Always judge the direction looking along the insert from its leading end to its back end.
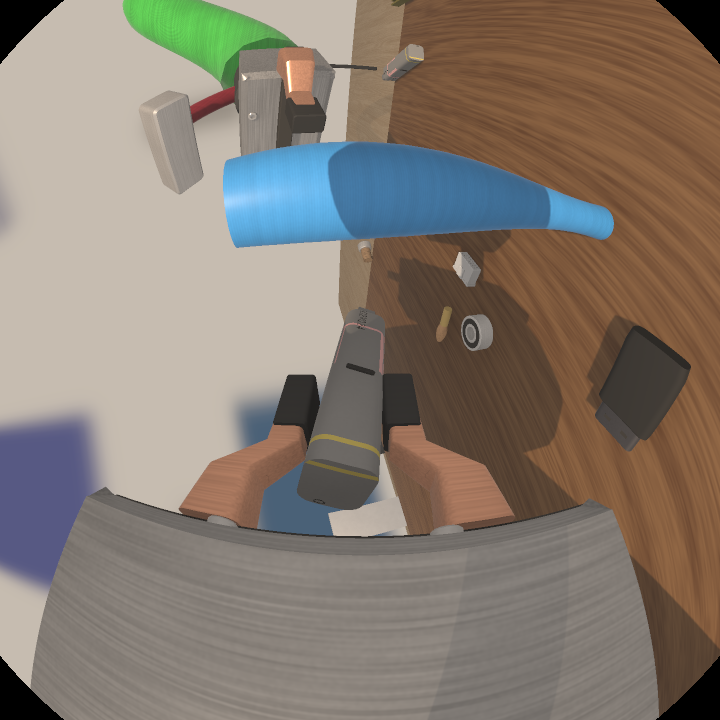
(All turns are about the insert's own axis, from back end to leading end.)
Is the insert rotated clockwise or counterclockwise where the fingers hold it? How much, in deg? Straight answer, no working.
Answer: counterclockwise, 18°
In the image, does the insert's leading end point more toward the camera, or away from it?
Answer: away
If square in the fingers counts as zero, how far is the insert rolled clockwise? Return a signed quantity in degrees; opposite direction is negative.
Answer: -18
